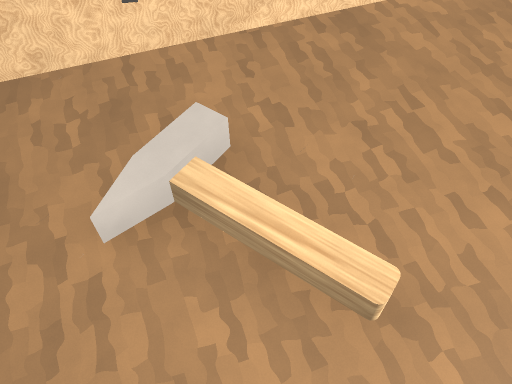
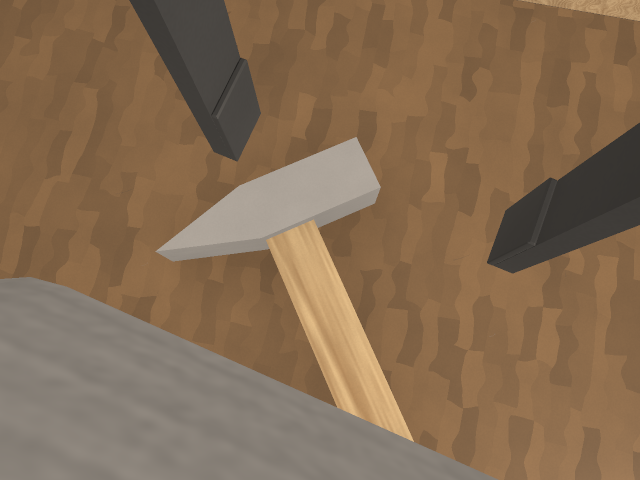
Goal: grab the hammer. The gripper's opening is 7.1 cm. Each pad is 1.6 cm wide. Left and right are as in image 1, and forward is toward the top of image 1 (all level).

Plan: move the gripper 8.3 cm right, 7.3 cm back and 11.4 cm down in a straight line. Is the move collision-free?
Yes
